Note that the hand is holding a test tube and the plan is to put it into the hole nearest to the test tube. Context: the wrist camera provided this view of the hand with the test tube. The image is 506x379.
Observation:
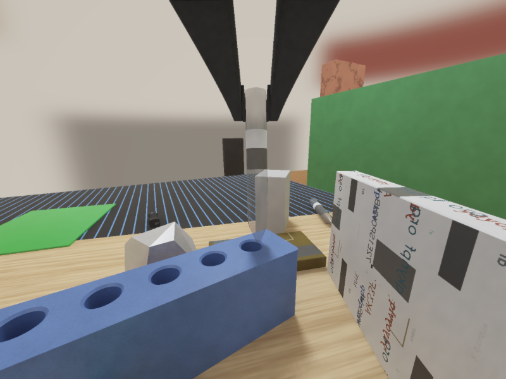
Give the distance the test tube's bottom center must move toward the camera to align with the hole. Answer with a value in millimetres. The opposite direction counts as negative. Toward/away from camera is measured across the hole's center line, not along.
1
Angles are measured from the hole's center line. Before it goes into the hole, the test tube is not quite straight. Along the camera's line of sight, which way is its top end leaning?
Away from the camera
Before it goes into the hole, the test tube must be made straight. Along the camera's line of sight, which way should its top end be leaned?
Toward the camera
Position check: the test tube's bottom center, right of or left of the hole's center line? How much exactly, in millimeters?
Right, 5 mm
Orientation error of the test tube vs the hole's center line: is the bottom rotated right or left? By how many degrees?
0°
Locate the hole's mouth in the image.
(251, 245)
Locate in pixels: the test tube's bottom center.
(258, 241)
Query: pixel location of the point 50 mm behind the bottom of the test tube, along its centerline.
(256, 169)
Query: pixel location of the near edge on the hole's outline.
(251, 250)
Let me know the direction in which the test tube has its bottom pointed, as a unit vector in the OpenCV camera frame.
[0.02, 0.99, 0.10]
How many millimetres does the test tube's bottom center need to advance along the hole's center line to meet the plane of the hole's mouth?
3 mm
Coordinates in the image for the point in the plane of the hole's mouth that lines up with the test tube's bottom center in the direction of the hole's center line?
(258, 244)
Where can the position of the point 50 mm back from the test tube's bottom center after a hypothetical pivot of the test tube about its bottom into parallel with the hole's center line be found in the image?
(257, 170)
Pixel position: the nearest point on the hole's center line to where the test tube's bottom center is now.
(251, 241)
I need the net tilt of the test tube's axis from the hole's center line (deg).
10°
